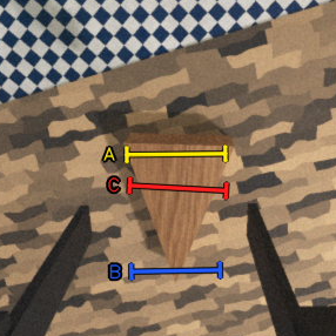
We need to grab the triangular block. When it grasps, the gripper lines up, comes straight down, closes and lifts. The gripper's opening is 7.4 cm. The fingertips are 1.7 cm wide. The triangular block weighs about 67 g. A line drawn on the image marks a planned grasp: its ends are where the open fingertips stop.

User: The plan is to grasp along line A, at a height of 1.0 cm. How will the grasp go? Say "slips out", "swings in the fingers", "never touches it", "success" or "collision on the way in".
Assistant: collision on the way in
